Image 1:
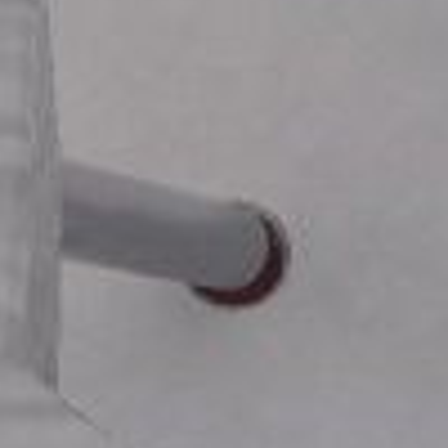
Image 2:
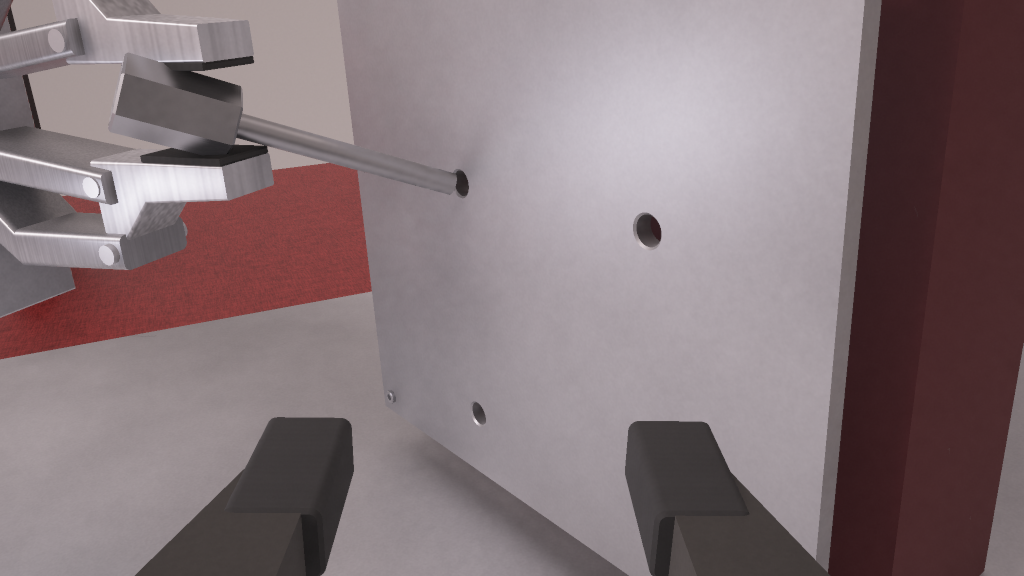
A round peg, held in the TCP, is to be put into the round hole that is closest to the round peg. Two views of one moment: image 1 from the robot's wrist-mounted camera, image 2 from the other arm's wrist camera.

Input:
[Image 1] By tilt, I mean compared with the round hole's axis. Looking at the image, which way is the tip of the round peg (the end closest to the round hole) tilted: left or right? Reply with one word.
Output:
right

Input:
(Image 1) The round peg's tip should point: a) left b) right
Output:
a

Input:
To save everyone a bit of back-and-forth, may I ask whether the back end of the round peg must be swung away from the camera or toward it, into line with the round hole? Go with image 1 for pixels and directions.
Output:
Away

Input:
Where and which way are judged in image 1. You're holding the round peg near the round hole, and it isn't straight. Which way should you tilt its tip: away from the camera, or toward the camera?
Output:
toward
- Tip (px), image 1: (228, 246)
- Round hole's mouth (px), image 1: (234, 254)
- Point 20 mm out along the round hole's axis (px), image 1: (222, 132)
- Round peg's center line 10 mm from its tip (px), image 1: (153, 229)
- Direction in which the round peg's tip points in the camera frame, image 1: [0.39, 0.28, 0.88]
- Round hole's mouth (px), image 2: (460, 183)
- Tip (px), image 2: (451, 184)
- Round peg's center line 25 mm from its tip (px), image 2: (349, 155)
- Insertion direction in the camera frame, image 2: [0.78, -0.25, 0.57]
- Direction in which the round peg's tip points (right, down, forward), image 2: [0.85, 0.19, 0.49]
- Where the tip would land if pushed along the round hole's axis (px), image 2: (459, 182)
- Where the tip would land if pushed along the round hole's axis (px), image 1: (230, 258)

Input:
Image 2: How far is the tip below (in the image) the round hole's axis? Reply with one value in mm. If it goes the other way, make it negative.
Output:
0

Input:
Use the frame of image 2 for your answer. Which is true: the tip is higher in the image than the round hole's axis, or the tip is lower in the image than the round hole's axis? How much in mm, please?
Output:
0 mm

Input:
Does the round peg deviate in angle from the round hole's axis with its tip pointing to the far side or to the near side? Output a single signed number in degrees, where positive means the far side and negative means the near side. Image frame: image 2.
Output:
-6.0

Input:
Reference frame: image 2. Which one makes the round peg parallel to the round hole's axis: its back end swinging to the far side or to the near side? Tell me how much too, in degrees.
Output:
6.0° to the near side
